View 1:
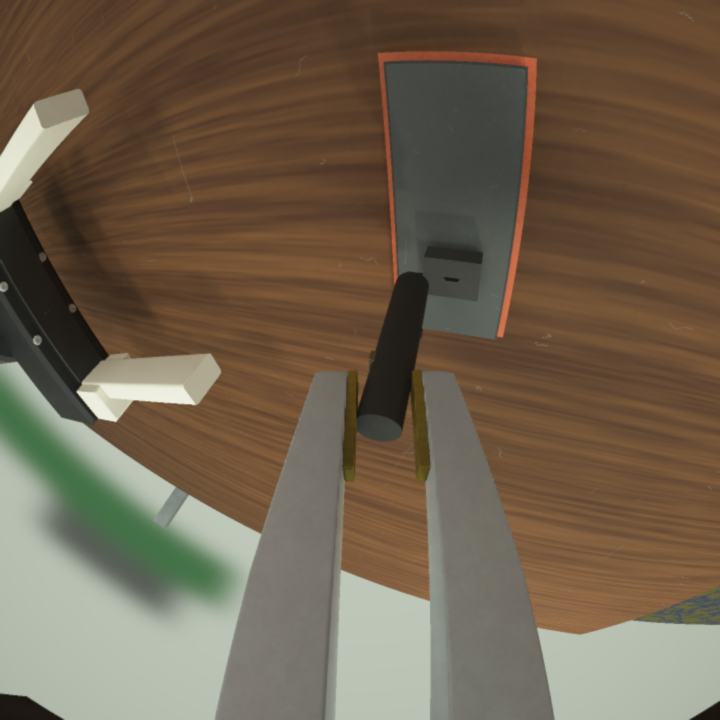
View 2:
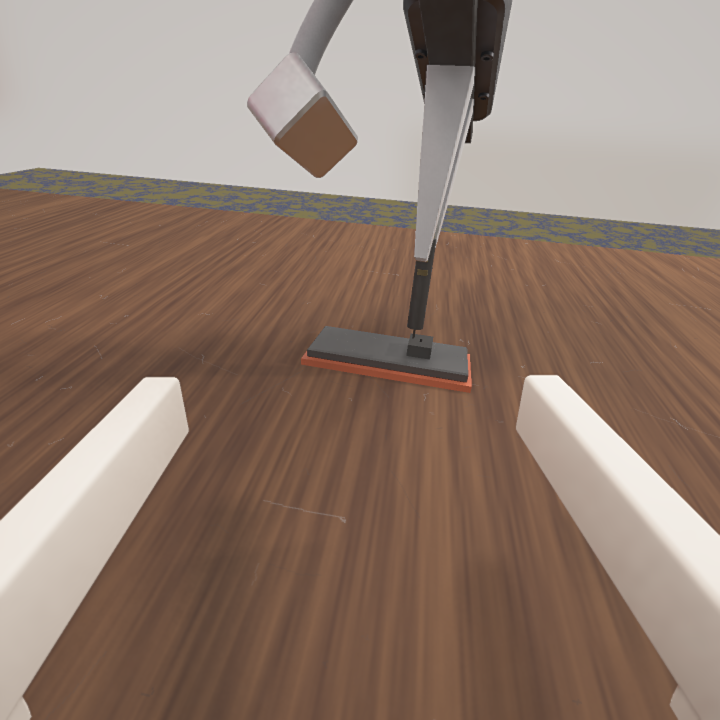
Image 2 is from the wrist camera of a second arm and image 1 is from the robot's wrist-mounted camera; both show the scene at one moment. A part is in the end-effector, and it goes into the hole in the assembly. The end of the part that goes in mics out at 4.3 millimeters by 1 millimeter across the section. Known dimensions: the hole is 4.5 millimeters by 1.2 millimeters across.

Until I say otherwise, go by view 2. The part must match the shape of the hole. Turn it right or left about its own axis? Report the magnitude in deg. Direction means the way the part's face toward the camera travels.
Right, 1°
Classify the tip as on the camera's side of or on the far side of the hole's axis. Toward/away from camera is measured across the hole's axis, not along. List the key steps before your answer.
View 2: tip at (413, 337), hole at (420, 340)
View 1: tip at (414, 273), hole at (451, 279)
Let g be the gap along the axis, d the offset away from view 2's camera, and s the offset to the right in view 2
s ≈ -4.0 mm
In view 2 it looks 1.0 mm out along the axis: 0.92 g + 0.4 d = 1.0
In view 1 it looks -9.6 mm across the axis (right is positive): 0.99 d + 0.16 s = -9.6
Solving: g = 5.0 mm, d = -9.1 mm
Answer: Camera's side
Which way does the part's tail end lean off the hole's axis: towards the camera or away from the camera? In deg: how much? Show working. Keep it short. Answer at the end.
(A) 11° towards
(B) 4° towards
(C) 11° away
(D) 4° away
If it were straight, the part would be seen about 67° from end-on
It's seen about 71° from end-on
Its tail end leans 71 - 67 = 4° away from the camera, so its tip points towards the camera
Answer: D
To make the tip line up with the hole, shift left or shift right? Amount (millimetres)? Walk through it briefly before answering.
Tip at (413, 337), hole at (420, 340)
Gap along the axis ≈ 5.0 mm
Pushed straight in, it lands at (412, 346)
Its miss has a component of 7.8 px left
Scale that way ≈ 1.95 px/mm
Offset = 7.8 / 1.95 = 4.0 mm
Answer: Right, 4.0 mm
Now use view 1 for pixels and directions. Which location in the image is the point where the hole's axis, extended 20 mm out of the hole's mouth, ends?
(440, 326)
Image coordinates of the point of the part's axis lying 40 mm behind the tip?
(386, 392)
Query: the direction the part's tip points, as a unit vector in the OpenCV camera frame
[0.23, -0.71, 0.67]
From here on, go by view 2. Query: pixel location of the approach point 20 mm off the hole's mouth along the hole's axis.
(426, 304)
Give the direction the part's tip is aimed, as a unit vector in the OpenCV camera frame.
[-0.09, 0.92, 0.38]
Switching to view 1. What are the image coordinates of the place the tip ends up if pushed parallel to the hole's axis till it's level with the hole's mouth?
(418, 264)
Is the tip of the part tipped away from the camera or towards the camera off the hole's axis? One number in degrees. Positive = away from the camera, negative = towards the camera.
+1
